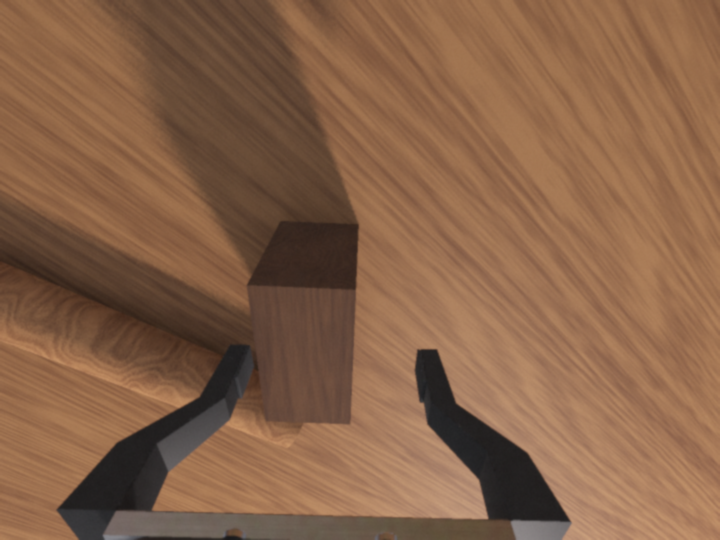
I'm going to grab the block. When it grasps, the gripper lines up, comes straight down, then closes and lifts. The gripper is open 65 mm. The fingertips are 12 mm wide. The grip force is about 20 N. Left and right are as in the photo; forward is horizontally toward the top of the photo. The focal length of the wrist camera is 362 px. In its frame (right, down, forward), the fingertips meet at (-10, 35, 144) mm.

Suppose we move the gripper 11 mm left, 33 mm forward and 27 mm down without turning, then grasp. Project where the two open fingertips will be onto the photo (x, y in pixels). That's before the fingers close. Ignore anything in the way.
(232, 250) and (388, 254)

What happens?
It's held firmly, and lifts cleanly.

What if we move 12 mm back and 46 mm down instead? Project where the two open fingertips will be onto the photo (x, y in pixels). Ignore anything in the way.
(279, 309) and (403, 312)

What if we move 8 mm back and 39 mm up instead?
(222, 460) and (428, 465)

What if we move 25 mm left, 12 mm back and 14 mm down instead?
(208, 353) and (353, 356)

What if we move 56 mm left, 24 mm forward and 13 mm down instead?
(112, 285) and (276, 289)
